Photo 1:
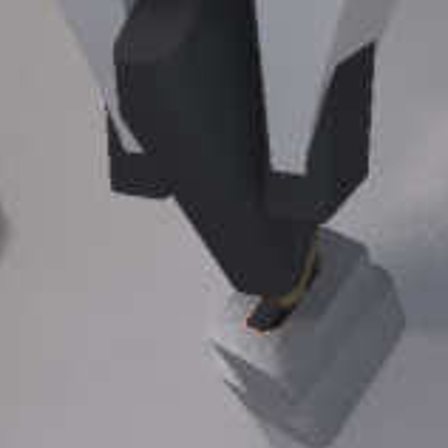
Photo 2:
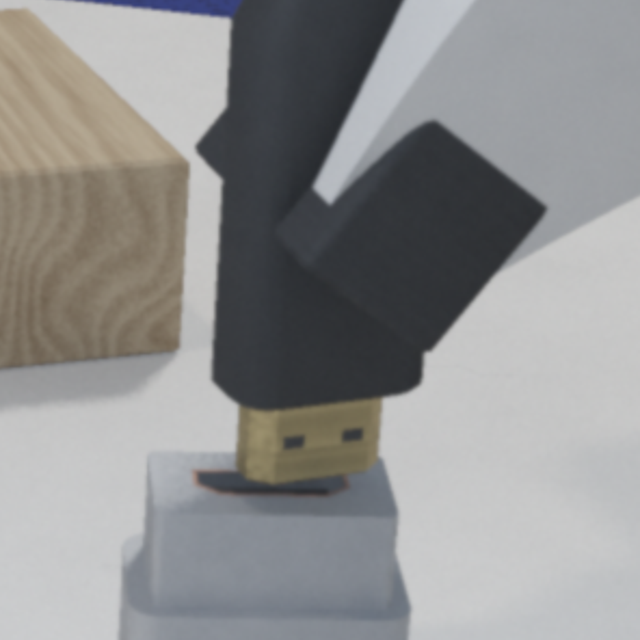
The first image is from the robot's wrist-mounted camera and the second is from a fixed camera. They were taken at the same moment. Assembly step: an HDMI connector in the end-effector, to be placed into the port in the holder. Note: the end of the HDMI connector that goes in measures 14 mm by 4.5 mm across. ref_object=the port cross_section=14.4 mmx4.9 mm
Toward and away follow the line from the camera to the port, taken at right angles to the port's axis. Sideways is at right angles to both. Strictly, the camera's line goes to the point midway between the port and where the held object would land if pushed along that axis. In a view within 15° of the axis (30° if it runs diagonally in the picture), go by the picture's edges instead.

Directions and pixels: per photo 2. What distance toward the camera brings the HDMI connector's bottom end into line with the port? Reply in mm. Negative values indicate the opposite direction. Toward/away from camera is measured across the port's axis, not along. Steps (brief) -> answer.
Photo 2: tip at [310, 469], port at [271, 483]
Photo 1: tip at [297, 265], port at [286, 291]
Let g be the gap along the axis, d the offset away from photo 2's camera, and s the offset to the right in photo 2
s ≈ 3.6 mm
In photo 2 it looks 1.6 mm out along the axis: 0.9 g + 0.43 d = 1.6
In photo 1 it looks 2.5 mm out along the axis: 0.53 g + 0.78 d + 0.33 s = 2.5
Solving: g = 1.4 mm, d = 0.7 mm
Answer: 0.7

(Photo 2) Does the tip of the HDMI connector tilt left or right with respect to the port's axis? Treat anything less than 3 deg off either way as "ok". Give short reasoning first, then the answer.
Tip at [310, 469]
30 mm back along its center line: [331, 175]
If it were straight, that would be at [333, 176]
The difference has a component of 1.8 px left
At about 10.86 px/mm, that's 1.8 / 10.86 = 0.2 mm
Its rear end leans asin(0.2 / 30) = 0° that way
Answer: ok

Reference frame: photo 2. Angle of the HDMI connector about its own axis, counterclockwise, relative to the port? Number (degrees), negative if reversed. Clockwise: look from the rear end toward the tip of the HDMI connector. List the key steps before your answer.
Across its tip, its midline runs from [243, 478] to [376, 461]
Matched to the port, that would run from [238, 468] to [382, 470]
So it's rolled about 18° counterclockwise
Answer: 18

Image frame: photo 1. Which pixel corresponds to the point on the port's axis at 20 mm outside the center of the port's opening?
[245, 215]

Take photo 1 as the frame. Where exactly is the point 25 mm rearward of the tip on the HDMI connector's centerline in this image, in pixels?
[244, 162]

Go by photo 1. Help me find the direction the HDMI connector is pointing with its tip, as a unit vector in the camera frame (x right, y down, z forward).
[0.31, 0.53, 0.79]

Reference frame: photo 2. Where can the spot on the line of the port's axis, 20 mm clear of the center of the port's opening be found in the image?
[285, 291]

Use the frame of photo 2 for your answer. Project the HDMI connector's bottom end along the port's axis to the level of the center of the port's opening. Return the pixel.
[309, 483]

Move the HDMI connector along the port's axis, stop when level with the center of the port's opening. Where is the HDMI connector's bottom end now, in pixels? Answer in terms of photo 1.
[299, 270]

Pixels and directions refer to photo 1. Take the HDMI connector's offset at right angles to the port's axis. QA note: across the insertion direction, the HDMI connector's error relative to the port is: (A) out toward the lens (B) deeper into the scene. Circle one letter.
B

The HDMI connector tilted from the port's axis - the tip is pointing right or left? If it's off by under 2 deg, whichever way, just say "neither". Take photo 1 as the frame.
neither
